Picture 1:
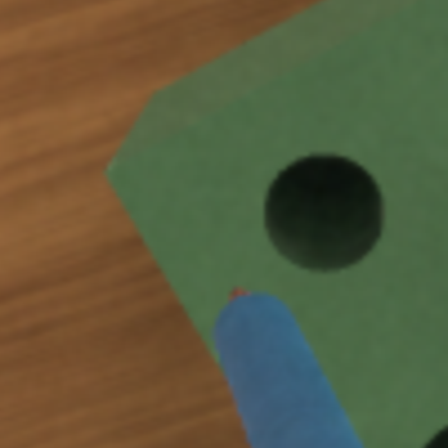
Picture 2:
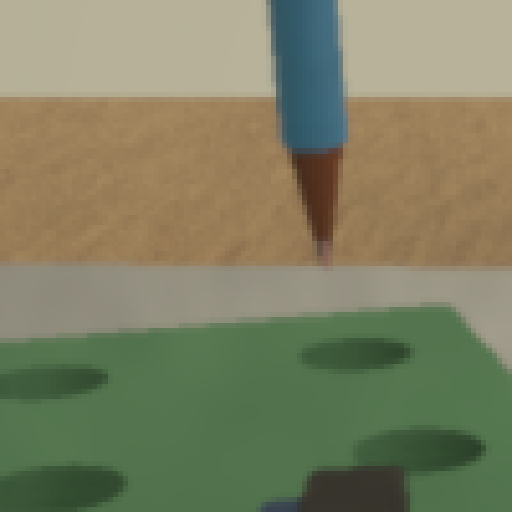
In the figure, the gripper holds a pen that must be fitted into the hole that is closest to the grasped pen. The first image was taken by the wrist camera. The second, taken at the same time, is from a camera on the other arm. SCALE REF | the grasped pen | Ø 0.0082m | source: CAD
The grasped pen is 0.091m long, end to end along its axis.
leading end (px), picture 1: x=236, y=290
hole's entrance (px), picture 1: x=324, y=213
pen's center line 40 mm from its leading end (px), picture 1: x=286, y=404
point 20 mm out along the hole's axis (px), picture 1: x=323, y=256
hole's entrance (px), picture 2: x=355, y=354
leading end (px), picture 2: x=325, y=268
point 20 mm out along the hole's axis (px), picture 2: x=350, y=188
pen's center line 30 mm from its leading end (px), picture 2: x=305, y=34
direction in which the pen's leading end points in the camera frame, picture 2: [0.03, 0.94, 0.34]
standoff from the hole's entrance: 7.8 mm
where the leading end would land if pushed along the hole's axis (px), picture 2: x=327, y=329
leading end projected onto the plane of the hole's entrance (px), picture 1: x=239, y=272
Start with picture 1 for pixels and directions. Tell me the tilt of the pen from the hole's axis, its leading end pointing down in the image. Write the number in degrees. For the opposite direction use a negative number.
0
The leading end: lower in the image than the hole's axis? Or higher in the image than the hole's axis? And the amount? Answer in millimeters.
lower, 6.7 mm
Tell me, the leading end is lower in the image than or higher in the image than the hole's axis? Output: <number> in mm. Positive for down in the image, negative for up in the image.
6.7
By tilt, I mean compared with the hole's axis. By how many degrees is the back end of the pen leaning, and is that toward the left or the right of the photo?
9°, toward the right.
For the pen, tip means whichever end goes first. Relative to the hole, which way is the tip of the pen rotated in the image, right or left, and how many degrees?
Left, 9 degrees
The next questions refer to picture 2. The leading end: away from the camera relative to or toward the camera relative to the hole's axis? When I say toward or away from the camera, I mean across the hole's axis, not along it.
away
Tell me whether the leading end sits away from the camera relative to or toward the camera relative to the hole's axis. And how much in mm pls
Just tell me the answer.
away, 11.2 mm
